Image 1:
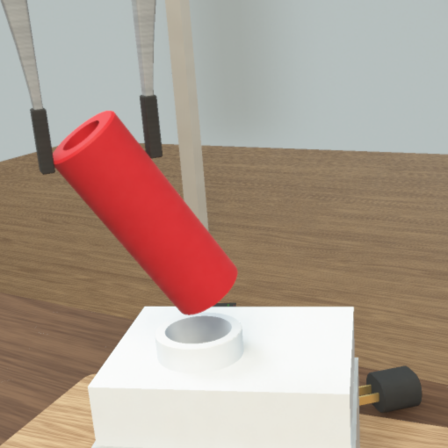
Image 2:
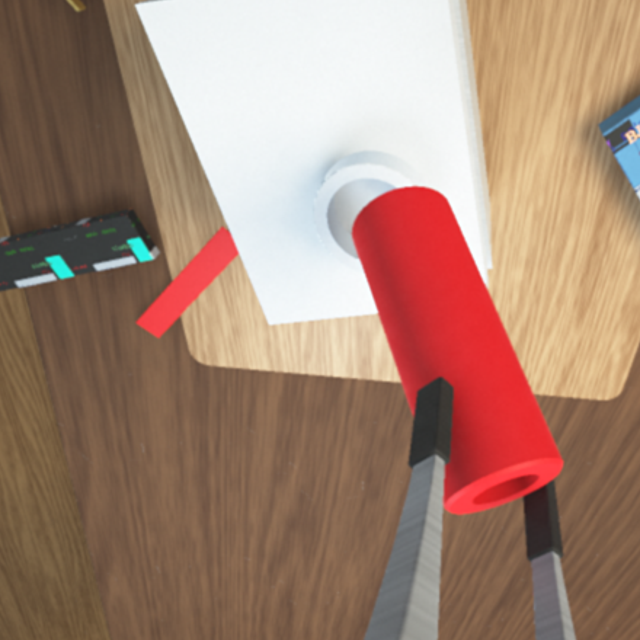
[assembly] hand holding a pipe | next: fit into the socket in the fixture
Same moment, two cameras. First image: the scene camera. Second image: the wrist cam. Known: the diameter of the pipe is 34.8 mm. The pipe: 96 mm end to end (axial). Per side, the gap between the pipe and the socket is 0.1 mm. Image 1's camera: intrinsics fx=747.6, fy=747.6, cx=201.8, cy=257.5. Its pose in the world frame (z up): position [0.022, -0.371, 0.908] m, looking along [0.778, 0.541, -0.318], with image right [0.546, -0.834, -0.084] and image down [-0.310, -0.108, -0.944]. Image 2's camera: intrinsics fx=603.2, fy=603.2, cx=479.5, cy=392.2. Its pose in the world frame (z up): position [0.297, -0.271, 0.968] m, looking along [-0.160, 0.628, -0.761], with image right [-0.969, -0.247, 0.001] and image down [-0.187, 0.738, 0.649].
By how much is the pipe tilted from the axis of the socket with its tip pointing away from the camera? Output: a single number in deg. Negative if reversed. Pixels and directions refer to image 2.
-18
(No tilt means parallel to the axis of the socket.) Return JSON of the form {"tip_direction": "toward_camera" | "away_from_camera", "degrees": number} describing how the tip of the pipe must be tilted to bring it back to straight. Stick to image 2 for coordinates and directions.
{"tip_direction": "away_from_camera", "degrees": 18}
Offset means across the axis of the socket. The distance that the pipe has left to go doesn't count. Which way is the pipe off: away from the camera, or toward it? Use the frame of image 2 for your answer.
toward
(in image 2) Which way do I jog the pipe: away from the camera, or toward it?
away
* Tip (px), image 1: (207, 288)
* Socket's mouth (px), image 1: (198, 329)
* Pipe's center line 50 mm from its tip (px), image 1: (145, 213)
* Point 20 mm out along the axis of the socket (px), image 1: (194, 293)
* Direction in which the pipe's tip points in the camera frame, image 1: [0.57, 0.70, 0.44]
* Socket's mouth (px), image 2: (372, 223)
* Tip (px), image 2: (402, 225)
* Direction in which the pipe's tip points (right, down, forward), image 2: [-0.34, -0.86, 0.38]
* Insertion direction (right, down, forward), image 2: [0.00, -0.65, 0.76]
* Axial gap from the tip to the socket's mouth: 30 mm
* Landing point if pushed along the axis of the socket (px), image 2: (410, 190)
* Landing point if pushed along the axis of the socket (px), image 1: (212, 343)
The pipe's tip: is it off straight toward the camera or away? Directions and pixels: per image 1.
Away, by 12°.
